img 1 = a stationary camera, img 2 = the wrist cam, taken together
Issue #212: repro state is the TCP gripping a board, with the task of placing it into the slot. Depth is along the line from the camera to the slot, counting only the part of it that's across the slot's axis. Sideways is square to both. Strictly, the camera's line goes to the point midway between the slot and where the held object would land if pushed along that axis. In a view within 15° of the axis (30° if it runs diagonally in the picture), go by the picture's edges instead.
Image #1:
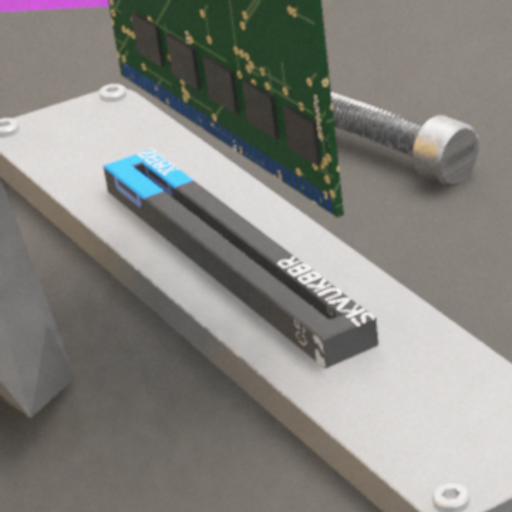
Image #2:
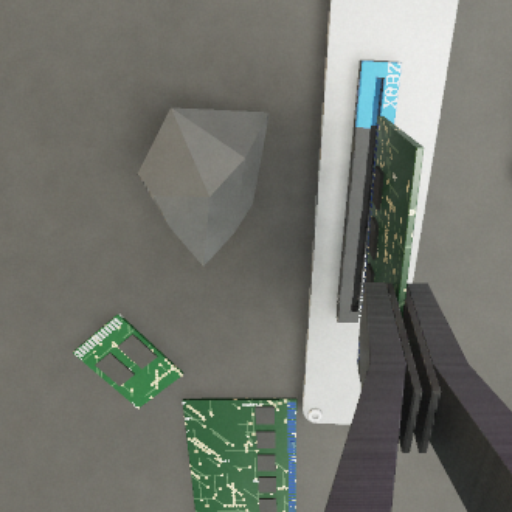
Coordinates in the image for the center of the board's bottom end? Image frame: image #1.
[225, 141]

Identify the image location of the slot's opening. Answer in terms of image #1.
[229, 235]

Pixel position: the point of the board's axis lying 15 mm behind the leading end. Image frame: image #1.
[215, 72]

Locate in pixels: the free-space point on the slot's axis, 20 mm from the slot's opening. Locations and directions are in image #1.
[217, 150]

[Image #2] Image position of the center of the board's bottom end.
[368, 252]

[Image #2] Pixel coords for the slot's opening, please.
[366, 207]

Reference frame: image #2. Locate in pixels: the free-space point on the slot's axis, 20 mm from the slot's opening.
[374, 224]

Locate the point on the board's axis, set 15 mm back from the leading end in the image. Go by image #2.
[375, 270]

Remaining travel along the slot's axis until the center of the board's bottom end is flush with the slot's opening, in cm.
2.58 cm

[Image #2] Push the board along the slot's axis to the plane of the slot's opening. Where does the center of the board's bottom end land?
[358, 227]

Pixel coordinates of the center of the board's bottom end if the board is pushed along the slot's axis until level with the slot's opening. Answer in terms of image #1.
[241, 252]

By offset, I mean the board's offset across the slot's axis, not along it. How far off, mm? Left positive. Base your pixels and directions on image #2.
5.1 mm

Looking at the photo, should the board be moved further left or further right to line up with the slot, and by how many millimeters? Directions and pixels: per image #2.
Further right, 5.1 mm

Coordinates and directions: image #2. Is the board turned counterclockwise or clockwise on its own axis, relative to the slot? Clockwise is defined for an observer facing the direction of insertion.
counterclockwise

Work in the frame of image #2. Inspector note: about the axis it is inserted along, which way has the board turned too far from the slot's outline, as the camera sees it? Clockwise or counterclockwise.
counterclockwise

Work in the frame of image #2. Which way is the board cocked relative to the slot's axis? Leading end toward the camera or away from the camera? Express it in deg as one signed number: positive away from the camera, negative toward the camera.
0.0

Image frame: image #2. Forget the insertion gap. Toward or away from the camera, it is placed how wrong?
Too far away from the camera

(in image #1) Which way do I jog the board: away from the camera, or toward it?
away

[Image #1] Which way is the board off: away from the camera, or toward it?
toward

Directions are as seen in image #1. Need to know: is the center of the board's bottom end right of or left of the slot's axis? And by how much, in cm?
0.17 cm right

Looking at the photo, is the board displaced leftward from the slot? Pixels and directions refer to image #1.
No
